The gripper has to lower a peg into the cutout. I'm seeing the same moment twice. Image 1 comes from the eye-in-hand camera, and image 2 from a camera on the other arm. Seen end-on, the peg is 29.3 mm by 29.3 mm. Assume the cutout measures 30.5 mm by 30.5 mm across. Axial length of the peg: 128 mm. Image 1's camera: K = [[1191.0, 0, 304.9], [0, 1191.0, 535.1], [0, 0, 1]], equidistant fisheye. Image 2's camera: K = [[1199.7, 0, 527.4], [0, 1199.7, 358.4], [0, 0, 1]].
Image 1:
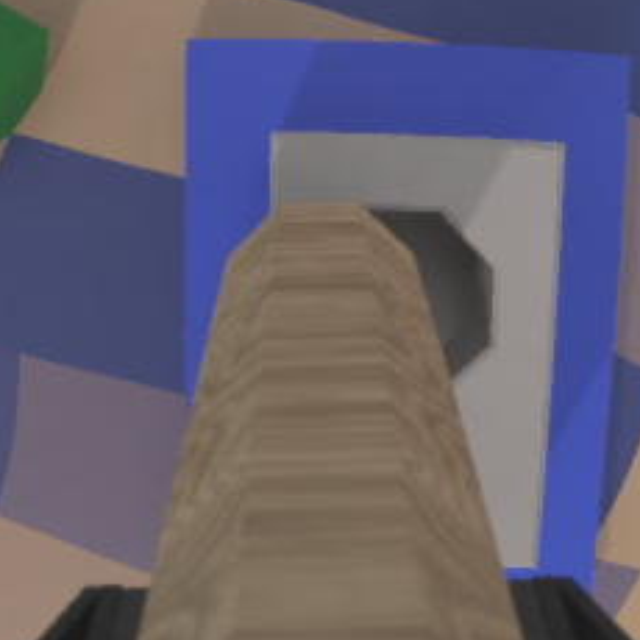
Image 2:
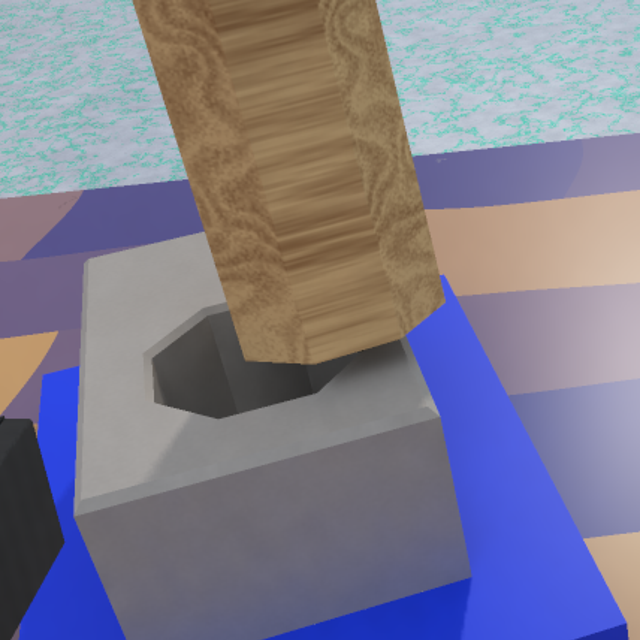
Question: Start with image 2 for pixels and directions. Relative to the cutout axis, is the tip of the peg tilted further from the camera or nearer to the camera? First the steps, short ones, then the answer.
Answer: If it were straight, the peg would be seen about 61° from end-on
It's seen about 70° from end-on
Its tail end leans 70 - 61 = 9° further from the camera, so its tip points nearer to the camera
=> Nearer

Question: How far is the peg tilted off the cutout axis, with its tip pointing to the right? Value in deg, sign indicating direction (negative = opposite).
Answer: 1
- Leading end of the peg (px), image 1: (321, 291)
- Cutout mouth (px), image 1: (400, 304)
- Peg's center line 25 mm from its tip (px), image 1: (322, 344)
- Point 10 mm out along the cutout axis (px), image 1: (403, 314)
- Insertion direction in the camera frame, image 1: [0.02, -0.33, 0.94]
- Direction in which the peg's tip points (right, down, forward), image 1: [0.01, -0.48, 0.88]
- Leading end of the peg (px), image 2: (340, 317)
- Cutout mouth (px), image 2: (255, 347)
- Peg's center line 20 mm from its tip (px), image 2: (304, 186)
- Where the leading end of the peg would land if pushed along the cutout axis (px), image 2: (344, 332)
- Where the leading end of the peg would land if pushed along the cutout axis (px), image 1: (321, 289)

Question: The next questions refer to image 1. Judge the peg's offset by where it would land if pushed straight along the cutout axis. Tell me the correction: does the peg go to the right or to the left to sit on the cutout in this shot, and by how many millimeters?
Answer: To the right, 12.8 millimeters

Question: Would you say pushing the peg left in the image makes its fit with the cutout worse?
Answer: Yes
